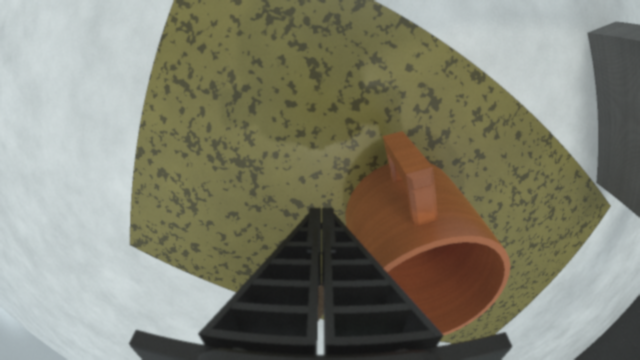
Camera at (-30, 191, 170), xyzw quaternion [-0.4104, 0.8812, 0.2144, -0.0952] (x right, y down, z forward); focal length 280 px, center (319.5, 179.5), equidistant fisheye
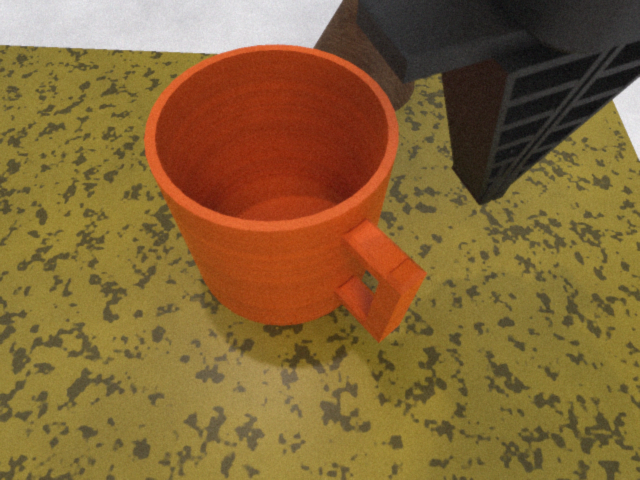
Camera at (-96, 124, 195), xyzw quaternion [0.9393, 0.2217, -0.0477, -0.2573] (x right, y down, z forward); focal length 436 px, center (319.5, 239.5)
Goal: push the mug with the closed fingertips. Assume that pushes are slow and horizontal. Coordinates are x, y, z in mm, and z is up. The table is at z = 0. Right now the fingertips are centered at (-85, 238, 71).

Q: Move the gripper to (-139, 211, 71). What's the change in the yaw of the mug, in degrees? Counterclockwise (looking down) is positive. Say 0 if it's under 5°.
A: -9

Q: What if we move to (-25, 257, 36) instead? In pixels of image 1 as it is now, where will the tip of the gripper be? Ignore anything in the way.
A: (218, 128)

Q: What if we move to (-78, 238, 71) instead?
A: (311, 214)
